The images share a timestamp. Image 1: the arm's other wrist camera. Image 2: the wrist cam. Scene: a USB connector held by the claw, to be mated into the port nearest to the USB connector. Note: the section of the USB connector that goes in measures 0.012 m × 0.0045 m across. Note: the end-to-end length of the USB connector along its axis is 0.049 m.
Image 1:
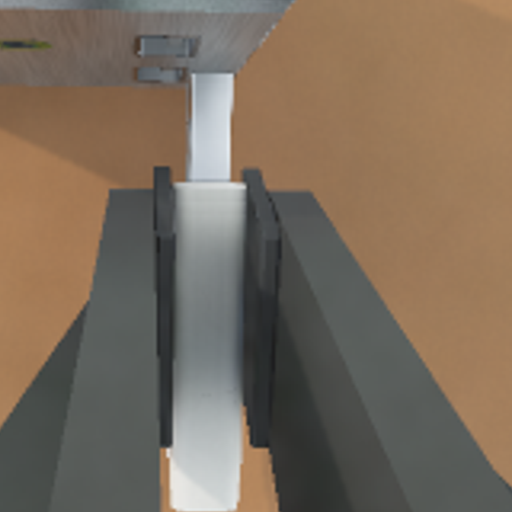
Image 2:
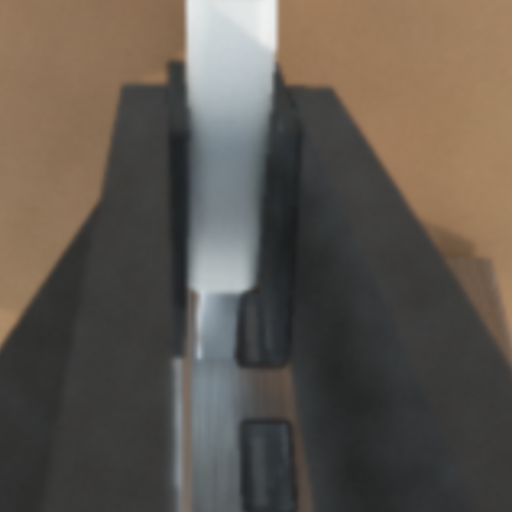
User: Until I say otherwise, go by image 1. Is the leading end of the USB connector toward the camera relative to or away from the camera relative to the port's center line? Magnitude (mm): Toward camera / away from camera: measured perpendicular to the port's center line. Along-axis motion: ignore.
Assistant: away, 0.6 mm
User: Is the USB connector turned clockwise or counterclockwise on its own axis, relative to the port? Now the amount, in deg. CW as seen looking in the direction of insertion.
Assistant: counterclockwise, 1 deg
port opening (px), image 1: (159, 74)
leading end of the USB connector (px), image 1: (208, 77)
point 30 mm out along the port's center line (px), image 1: (158, 337)
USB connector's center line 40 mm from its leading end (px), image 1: (203, 423)
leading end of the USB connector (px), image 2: (214, 324)
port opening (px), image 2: (259, 328)
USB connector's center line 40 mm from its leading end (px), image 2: (229, 41)
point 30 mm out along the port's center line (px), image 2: (276, 127)
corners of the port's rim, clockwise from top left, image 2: (238, 292), (277, 293), (282, 365), (241, 365)
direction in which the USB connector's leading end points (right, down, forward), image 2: [-0.03, 0.75, 0.66]
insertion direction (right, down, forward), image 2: [-0.03, 0.74, 0.67]
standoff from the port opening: 0.2 mm
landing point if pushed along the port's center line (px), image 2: (214, 325)
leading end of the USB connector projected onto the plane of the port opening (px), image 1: (208, 75)
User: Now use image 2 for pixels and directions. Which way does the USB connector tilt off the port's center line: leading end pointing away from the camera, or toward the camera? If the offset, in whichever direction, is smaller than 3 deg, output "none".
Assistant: none
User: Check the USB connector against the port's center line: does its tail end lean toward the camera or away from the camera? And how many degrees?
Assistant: 0 deg
